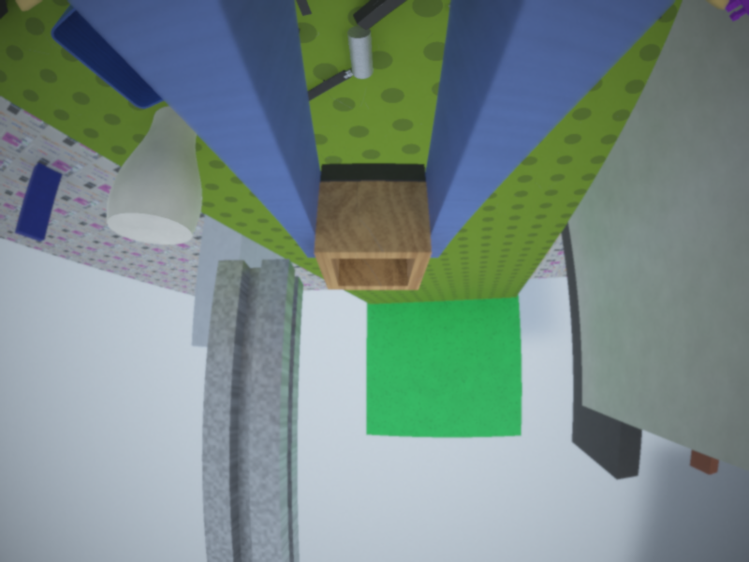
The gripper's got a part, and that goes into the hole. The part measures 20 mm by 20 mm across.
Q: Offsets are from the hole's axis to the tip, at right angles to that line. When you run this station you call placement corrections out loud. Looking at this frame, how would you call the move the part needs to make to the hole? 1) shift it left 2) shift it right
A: 2

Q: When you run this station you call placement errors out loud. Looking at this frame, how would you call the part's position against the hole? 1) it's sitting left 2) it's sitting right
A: 1

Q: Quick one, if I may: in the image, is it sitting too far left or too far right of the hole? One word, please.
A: left
